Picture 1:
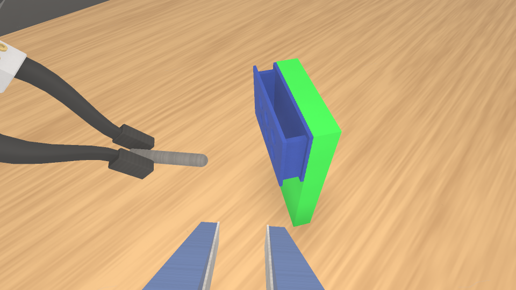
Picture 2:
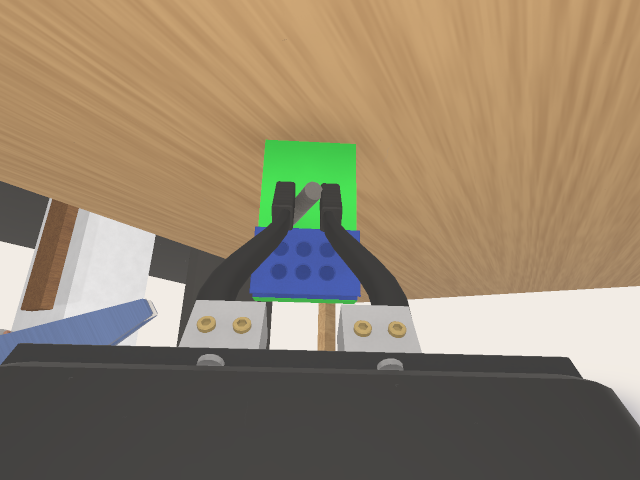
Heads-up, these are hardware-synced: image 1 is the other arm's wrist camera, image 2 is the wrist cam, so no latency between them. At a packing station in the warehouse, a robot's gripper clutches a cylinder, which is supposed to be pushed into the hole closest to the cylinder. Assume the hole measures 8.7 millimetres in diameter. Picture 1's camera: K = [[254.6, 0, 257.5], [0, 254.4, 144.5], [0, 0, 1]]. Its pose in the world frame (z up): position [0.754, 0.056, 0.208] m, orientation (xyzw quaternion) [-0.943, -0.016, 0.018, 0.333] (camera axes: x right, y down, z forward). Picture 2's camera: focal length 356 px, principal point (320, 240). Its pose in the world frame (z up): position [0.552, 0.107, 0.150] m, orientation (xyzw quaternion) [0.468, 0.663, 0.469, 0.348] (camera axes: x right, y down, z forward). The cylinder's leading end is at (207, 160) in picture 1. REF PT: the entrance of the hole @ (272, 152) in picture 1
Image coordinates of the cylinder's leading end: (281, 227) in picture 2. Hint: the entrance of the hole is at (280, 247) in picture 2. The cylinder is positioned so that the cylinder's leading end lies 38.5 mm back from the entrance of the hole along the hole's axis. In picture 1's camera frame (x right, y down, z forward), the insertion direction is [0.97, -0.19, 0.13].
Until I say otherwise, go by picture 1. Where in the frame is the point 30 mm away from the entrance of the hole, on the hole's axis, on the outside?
(223, 162)
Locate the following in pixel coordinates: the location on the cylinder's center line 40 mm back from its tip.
(141, 155)
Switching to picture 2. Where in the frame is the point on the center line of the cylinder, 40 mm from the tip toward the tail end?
(308, 196)
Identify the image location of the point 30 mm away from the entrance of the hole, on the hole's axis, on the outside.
(277, 230)
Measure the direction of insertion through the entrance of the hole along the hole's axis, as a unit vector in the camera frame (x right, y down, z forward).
[-0.05, 0.32, 0.95]
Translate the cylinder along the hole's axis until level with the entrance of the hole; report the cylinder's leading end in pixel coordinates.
(284, 249)
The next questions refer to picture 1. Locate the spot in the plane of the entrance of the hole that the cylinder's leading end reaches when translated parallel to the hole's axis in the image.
(271, 148)
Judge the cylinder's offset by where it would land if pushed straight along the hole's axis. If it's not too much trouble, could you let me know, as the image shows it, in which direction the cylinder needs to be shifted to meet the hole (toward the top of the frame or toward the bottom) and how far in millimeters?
Toward the bottom of the frame, 2.7 mm
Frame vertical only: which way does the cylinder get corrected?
Toward the bottom
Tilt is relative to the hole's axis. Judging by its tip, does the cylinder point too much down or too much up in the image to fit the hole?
down
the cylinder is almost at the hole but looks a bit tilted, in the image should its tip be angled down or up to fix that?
its tip should be angled up.
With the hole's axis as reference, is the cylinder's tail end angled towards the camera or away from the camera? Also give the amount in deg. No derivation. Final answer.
Away, 11 degrees
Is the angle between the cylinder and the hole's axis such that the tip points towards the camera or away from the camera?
Towards
